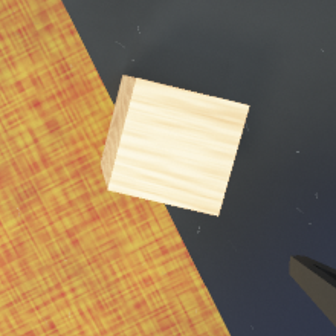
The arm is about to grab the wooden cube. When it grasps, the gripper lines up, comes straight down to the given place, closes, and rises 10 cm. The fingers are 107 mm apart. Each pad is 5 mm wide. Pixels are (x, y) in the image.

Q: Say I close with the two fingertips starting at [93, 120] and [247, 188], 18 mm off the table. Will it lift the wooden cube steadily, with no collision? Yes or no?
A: Yes
